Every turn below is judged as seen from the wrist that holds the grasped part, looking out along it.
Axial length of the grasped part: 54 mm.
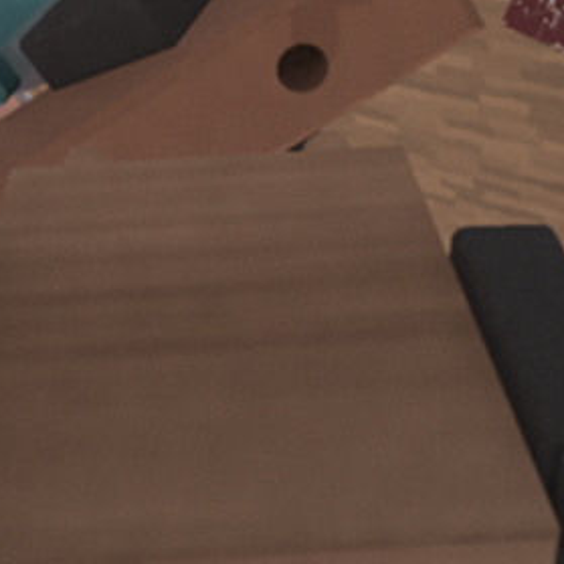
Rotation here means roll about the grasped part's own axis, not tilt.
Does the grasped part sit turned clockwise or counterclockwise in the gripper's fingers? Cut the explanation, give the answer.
Counterclockwise
